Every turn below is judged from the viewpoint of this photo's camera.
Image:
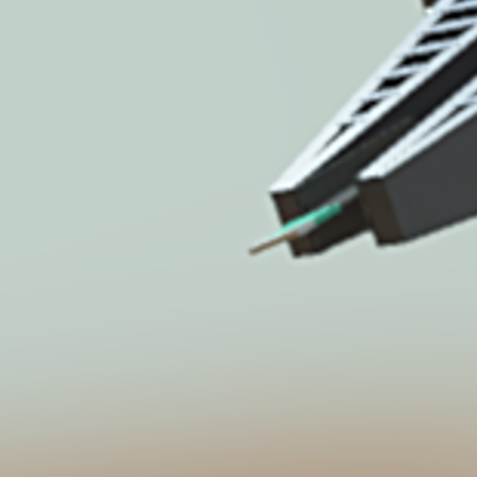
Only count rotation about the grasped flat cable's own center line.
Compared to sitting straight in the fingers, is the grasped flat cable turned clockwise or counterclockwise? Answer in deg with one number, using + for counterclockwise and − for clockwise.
12
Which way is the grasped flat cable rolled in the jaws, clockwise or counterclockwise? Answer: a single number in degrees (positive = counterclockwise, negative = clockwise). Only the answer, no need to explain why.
12
